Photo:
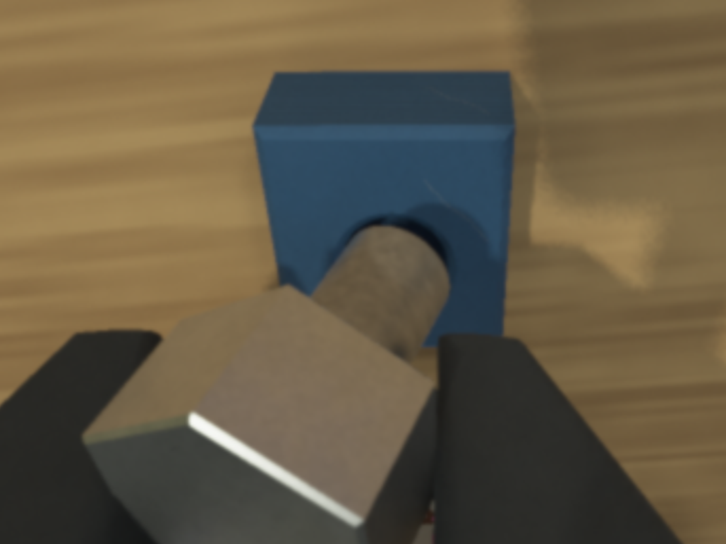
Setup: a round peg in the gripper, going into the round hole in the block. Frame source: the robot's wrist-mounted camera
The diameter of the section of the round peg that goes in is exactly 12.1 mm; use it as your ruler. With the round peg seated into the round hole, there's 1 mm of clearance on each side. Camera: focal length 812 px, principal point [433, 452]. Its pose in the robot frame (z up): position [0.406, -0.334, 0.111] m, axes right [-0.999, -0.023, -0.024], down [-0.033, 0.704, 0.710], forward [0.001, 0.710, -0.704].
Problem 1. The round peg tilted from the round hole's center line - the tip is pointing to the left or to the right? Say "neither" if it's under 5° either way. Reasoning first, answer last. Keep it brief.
Tip at [402, 266]
30 mm back along its center line: [273, 470]
If it were straight, that would be at [383, 464]
The difference has a component of 112.4 px to the left
At about 11.82 px/mm, that's 112.4 / 11.82 = 9.5 mm
Its rear end leans asin(9.5 / 30) = 18° that way, so its tip points to the right
Answer: right

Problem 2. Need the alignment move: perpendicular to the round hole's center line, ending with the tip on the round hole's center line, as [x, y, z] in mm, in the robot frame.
[1.9, 10.7, 0.0]

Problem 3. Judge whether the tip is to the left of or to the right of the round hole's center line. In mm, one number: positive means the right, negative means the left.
0.9

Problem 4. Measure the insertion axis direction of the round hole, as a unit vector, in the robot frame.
[0.00, 0.00, -1.00]

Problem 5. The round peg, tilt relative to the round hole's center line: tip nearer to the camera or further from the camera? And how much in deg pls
nearer, 8°

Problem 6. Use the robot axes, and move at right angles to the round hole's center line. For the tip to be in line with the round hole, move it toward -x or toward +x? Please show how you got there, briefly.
Move to the right ≈ -0.9 mm, along [-1.00, 0.09, 0.00]
Move further from the camera ≈ 10.9 mm, along [0.09, 1.00, 0.00]
x: -0.9 × -1.0 + 10.9 × 0.09 = 1.9 mm
Answer: +x

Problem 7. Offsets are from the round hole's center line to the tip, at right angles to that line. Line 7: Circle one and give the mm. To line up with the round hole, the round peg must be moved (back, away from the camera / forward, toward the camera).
Back, away from the camera, 10.9 mm

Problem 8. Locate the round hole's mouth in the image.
[394, 270]

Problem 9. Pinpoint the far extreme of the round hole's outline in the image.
[390, 313]

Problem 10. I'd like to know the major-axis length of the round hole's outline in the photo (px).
107 px

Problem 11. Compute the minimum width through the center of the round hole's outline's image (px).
92 px

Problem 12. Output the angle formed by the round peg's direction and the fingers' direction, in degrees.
28°

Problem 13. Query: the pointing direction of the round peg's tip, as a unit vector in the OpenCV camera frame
[0.35, -0.73, 0.59]

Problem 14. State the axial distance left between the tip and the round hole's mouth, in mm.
15.9 mm

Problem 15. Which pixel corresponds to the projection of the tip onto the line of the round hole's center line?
[386, 344]

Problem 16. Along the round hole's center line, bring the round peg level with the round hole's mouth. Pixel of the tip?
[408, 195]
